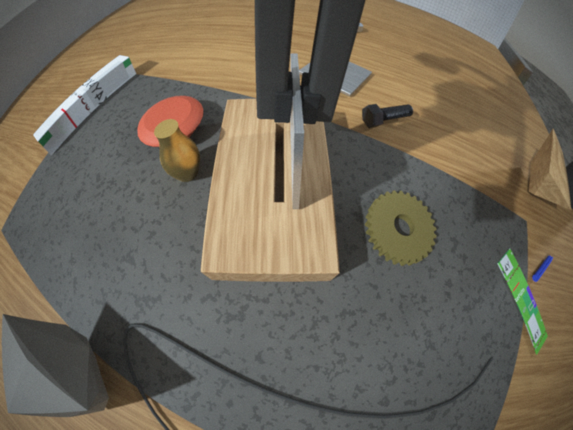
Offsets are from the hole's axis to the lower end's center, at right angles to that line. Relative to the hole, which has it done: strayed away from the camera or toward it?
toward
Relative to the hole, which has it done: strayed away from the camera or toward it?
toward
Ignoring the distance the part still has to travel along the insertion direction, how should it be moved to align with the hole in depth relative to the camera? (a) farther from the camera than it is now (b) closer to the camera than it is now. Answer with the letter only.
a
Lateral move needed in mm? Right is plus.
-9.2 mm
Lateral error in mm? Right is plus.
9.2 mm
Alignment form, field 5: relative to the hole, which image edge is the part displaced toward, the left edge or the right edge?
Right edge
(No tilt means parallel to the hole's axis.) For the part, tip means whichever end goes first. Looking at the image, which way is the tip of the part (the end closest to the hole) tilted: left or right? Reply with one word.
right
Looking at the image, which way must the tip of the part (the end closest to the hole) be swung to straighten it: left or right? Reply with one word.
left
